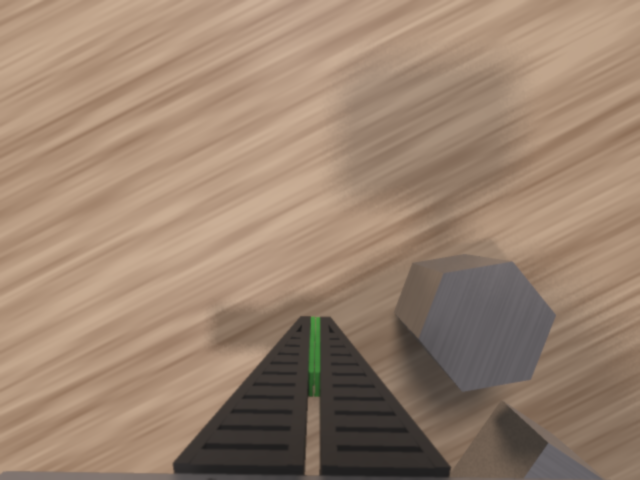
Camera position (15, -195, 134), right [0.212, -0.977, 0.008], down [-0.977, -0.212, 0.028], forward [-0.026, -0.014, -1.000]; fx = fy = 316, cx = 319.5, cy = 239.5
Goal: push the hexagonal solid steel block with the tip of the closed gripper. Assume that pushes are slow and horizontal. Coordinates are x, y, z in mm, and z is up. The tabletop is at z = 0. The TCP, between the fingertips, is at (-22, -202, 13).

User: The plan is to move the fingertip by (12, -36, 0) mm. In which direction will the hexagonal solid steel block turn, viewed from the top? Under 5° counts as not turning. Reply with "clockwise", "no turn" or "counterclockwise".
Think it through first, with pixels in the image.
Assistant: The push goes from (315, 327) to (413, 315).
In the image, it goes mostly right.
The center of mass is at (463, 313). Projected to the push's height, it's at (459, 311).
The push's line passes through the center of mass.
Pushing right, through the center of mass, slides it with almost no turn.
Answer: no turn
